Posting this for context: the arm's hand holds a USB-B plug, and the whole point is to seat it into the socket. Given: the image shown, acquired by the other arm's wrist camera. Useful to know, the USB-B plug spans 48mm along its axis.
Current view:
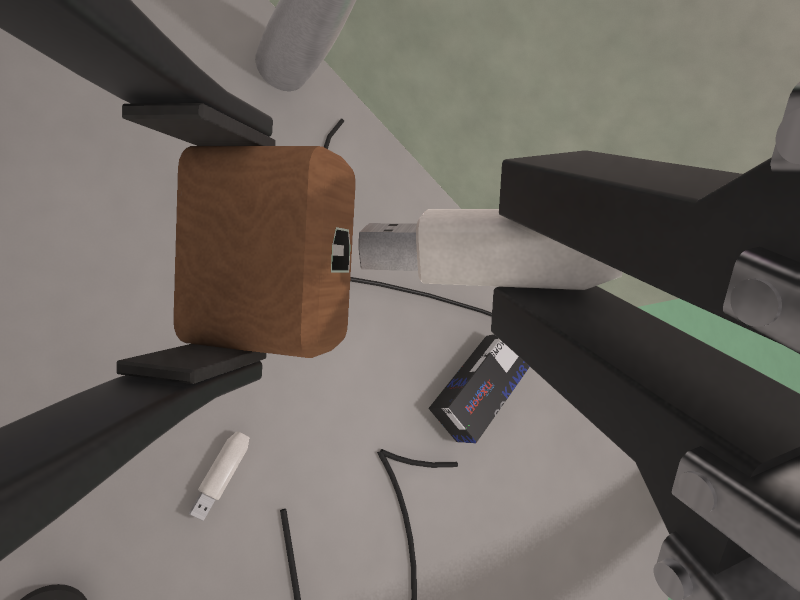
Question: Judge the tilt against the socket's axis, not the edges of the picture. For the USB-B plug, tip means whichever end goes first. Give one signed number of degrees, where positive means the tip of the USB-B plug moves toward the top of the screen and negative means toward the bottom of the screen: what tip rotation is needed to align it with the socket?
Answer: 2
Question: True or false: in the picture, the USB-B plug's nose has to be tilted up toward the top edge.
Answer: True
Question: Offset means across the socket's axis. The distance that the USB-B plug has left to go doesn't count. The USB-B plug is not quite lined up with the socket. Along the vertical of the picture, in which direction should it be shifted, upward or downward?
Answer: Downward
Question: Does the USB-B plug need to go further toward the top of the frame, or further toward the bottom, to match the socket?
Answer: Further toward the bottom
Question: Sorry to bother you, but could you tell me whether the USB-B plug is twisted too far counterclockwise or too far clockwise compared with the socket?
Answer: Counterclockwise
